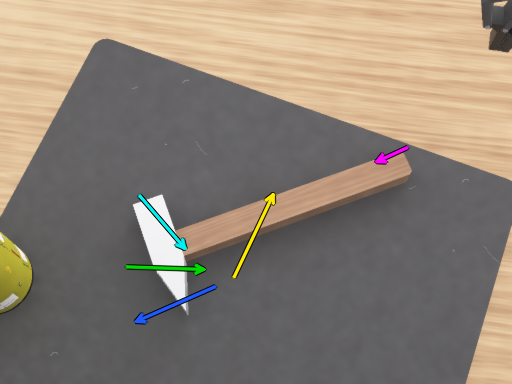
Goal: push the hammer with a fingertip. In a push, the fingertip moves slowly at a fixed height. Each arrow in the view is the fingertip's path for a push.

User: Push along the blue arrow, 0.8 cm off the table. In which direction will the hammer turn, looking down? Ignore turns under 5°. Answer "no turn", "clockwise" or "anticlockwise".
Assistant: clockwise
